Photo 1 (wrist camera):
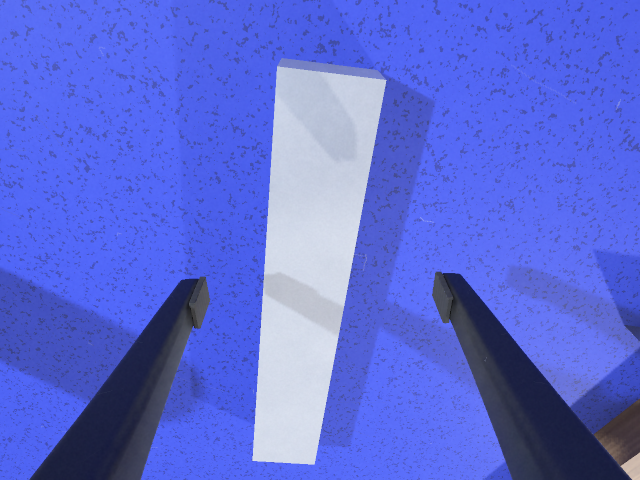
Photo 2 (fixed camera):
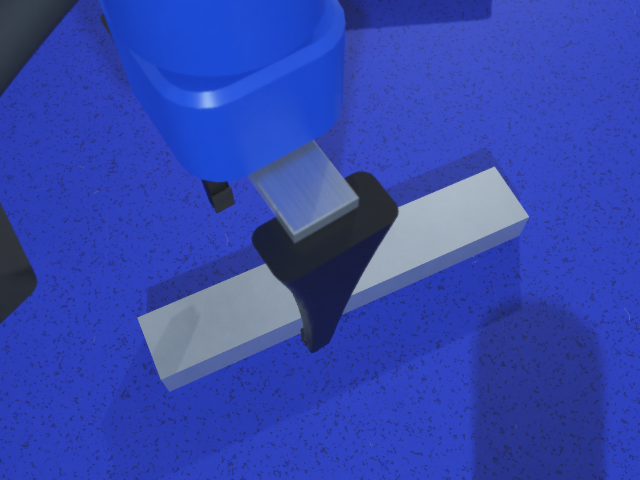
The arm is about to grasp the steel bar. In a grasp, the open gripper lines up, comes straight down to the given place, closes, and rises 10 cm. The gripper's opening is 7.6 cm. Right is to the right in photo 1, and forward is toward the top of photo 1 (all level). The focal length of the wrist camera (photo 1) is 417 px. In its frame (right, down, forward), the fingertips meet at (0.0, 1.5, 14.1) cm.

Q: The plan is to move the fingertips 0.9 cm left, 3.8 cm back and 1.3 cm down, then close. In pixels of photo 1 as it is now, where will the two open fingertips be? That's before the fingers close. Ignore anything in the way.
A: (206, 344) and (392, 340)

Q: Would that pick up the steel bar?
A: No.
